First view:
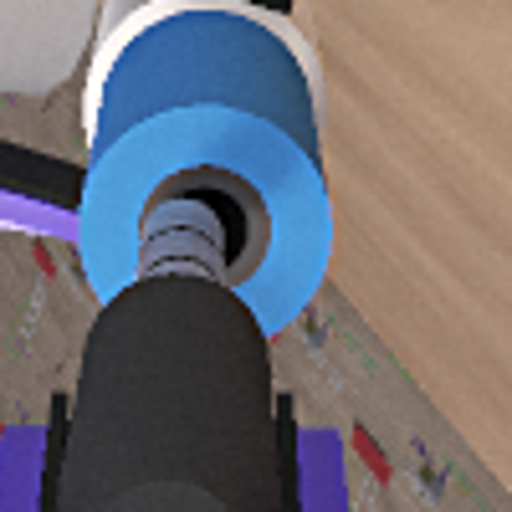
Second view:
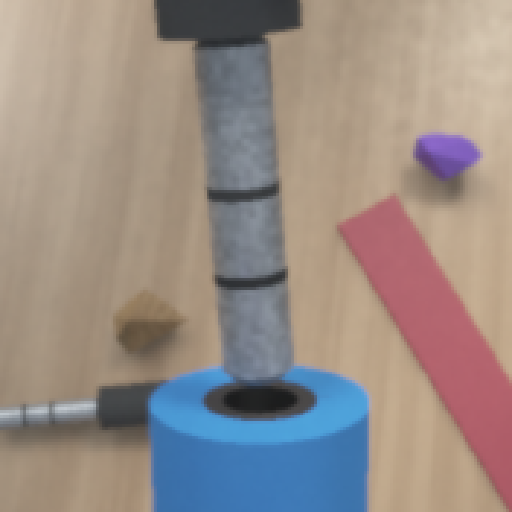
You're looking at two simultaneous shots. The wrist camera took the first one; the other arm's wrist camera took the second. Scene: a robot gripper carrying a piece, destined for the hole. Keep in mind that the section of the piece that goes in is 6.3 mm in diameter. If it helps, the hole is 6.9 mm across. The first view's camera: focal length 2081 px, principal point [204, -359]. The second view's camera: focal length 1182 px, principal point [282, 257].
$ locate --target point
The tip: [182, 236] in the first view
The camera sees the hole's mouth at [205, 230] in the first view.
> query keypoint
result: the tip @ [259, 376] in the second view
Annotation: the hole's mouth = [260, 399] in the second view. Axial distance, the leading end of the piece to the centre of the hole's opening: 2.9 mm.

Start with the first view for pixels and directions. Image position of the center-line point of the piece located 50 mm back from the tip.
[170, 493]

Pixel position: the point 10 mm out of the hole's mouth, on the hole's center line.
[204, 277]

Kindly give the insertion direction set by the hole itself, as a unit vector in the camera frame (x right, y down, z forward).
[0.00, -0.07, 1.00]

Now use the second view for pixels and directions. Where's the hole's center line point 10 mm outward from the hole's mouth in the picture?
[259, 292]

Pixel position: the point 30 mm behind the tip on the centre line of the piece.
[229, 32]

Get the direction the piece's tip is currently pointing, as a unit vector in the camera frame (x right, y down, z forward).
[0.08, 0.96, 0.27]

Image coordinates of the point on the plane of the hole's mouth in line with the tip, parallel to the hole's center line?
[259, 407]

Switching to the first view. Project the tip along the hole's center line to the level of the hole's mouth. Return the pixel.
[182, 223]

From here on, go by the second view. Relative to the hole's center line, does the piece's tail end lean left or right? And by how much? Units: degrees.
Left, 4°

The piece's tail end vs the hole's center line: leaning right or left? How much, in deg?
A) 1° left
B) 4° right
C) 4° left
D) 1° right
C

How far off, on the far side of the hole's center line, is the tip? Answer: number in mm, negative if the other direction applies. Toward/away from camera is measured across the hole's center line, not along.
-1.8

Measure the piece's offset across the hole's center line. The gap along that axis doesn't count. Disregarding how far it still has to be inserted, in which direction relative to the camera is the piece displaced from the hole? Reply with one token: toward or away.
toward

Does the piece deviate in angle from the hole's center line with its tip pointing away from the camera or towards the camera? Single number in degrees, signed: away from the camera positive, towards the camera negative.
1

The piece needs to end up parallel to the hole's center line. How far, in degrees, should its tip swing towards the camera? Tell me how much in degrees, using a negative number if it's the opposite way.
1

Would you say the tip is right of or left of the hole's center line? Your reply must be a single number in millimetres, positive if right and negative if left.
0.0
